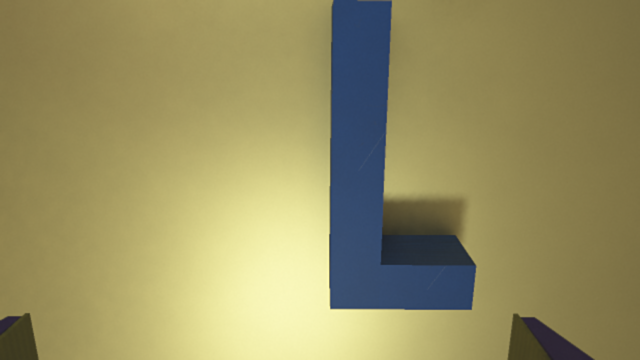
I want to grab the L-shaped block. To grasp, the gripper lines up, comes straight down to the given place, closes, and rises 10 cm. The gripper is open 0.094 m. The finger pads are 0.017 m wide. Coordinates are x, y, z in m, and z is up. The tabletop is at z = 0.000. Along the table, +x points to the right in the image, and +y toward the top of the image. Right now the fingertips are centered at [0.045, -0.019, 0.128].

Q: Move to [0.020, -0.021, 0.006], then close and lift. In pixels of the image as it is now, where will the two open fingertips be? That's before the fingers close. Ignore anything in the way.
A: [140, 184] and [351, 184]

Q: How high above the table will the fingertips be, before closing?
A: 0.006 m

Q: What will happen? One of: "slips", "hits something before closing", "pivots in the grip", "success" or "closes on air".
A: hits something before closing

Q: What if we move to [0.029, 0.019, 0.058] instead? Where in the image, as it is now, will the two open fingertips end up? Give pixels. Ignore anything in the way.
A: [93, 110] and [389, 110]

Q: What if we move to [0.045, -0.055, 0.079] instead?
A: [143, 352] and [438, 353]

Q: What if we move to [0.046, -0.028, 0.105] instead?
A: [99, 324] and [474, 325]
